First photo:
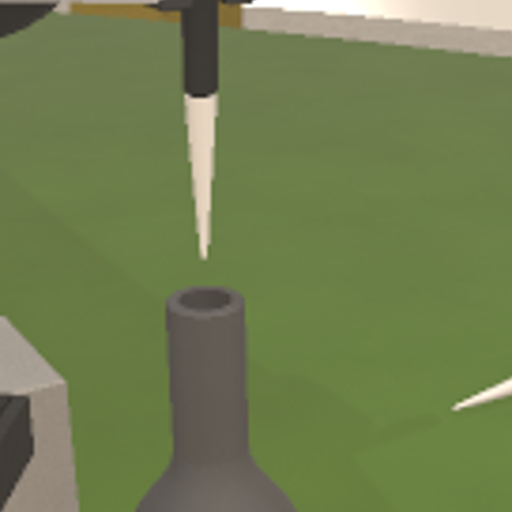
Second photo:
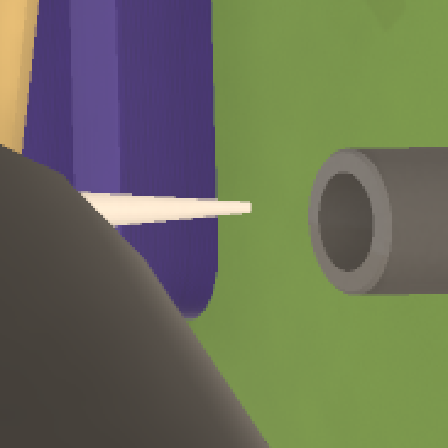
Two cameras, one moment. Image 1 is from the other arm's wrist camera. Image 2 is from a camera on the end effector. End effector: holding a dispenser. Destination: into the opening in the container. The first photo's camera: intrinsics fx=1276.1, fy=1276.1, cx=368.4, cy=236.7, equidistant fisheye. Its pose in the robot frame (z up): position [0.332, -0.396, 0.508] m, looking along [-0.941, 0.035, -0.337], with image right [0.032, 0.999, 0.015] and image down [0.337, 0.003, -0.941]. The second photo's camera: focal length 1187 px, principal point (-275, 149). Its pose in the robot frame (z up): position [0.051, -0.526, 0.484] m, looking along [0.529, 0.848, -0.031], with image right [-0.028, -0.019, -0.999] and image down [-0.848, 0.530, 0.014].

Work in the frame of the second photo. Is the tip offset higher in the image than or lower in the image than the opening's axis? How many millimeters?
Higher, 1.6 mm
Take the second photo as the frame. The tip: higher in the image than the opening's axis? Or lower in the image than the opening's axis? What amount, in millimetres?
Higher, 1.6 mm
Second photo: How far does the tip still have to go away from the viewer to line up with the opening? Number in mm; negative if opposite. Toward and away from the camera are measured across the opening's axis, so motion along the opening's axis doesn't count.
-1.3
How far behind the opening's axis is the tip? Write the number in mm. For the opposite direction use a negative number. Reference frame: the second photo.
1.3
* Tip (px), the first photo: (204, 256)
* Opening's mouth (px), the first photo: (205, 299)
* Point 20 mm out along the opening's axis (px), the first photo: (201, 199)
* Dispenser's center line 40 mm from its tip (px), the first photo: (199, 44)
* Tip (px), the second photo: (248, 207)
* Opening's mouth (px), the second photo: (344, 221)
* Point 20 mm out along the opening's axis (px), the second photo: (154, 224)
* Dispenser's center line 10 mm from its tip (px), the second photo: (154, 209)
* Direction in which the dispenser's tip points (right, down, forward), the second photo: [1.00, -0.02, 0.03]
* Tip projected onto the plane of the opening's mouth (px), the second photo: (337, 206)
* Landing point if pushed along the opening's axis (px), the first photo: (205, 303)
